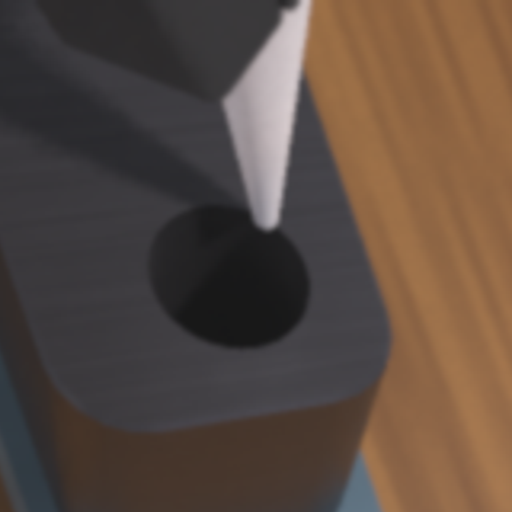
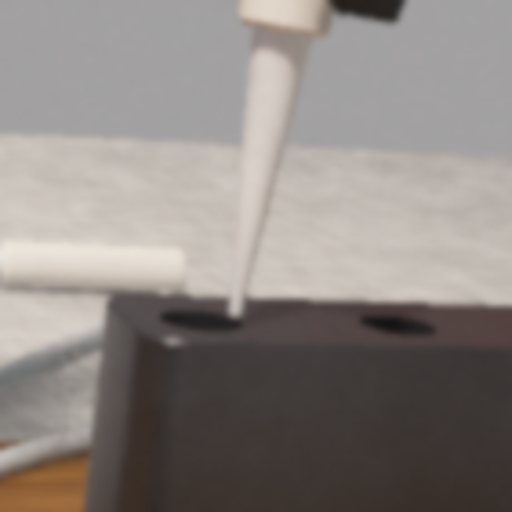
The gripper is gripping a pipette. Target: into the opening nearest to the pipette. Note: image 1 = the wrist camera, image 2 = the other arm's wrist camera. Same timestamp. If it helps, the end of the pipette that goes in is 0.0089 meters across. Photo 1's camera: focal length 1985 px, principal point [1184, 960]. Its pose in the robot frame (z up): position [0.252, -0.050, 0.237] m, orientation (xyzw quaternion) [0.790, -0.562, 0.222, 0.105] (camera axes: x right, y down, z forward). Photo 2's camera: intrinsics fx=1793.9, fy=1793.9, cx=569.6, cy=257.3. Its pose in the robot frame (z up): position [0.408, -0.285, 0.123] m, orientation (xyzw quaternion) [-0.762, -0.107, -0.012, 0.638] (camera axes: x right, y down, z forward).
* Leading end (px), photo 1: [265, 218]
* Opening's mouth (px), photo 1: [230, 277]
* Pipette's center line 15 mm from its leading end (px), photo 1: [260, 128]
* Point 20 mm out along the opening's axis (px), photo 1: [242, 176]
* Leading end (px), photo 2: [235, 314]
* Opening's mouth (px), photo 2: [201, 320]
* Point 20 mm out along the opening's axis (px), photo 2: [217, 191]
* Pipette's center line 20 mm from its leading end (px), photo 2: [257, 182]
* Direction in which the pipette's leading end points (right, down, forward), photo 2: [-0.18, 0.98, 0.10]
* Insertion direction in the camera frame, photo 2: [-0.16, 0.97, 0.18]
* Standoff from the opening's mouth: 2.2 mm
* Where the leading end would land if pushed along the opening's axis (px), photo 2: [233, 328]
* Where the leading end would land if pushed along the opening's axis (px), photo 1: [264, 229]
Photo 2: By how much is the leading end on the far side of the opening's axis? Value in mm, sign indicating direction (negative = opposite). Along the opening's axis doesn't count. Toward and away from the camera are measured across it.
-2.5
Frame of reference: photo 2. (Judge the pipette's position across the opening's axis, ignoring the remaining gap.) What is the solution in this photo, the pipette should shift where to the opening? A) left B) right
A
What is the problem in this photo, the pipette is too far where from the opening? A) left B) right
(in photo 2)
B
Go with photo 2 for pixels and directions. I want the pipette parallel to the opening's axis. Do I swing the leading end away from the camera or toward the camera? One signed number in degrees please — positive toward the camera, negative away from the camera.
-5
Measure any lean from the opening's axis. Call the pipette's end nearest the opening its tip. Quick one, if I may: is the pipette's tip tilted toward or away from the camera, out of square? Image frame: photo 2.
Toward
